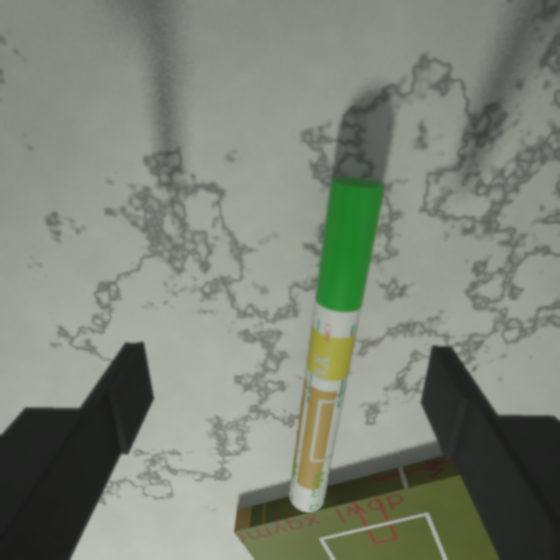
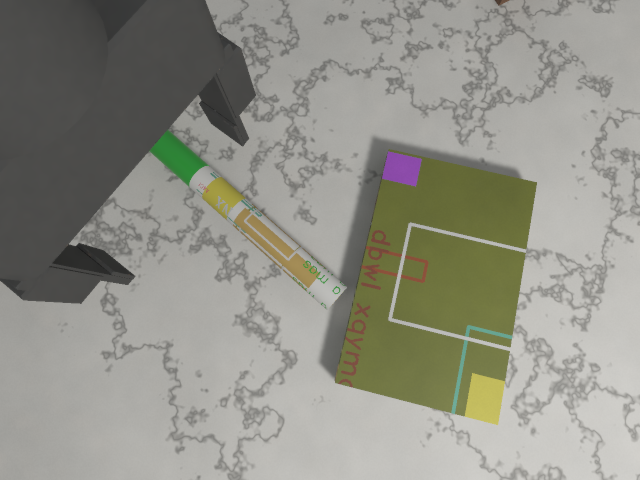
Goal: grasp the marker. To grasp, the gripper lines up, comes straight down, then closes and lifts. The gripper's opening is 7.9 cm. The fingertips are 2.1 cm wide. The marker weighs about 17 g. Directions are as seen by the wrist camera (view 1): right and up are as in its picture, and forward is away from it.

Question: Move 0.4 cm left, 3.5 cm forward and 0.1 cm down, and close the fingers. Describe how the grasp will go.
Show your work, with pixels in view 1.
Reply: Open fingertips: (172, 352) and (380, 354)
Their height above the table: 0.5 cm
Way in: clear.
The fingers overlap it by 1.1 cm from their tips.
Width at the pads: 1.6 cm
Once gripped, the pads press on it head-on.
Weight: about 17 g
Center of mass: (327, 370), 0.5 cm horizontally from the middle of where it's gripped
The pads can hold that.
Answer: It's held firmly, and lifts cleanly.

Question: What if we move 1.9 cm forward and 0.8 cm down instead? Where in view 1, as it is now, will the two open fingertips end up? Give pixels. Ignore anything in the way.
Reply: (168, 379) and (402, 383)

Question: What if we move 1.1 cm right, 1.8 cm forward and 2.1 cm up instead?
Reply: (202, 294) and (438, 296)

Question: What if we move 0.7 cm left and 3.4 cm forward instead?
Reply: (161, 348) and (370, 351)

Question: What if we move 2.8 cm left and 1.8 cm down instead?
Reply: (53, 432) and (326, 436)

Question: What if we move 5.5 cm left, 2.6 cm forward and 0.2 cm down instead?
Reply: (22, 358) and (242, 361)

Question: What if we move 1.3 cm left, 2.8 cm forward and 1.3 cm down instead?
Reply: (141, 388) and (360, 391)
